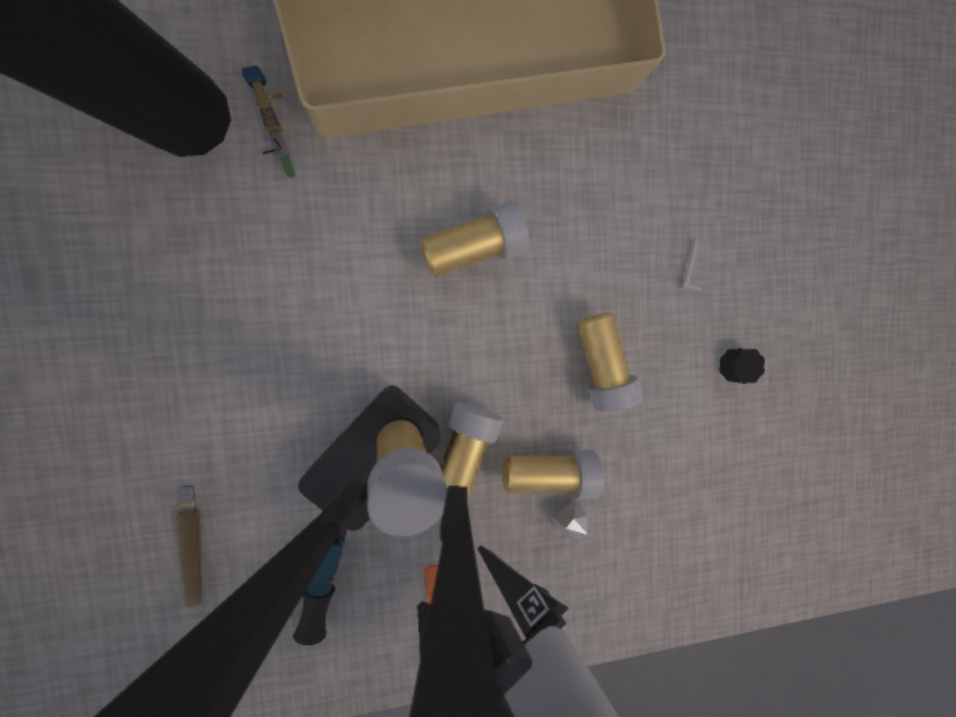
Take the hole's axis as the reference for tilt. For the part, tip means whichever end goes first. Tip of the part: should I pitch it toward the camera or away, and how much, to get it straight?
Away, 6°
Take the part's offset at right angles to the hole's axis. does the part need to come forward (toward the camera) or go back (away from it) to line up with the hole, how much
back, 4.2 mm
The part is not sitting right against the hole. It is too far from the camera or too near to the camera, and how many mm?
Too near to the camera, by 4.2 mm.
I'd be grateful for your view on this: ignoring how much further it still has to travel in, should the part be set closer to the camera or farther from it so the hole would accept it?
farther
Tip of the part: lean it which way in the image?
Right
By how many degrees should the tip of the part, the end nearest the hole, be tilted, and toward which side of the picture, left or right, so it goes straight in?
8° to the right
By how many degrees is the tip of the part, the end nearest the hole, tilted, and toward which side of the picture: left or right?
8° to the left
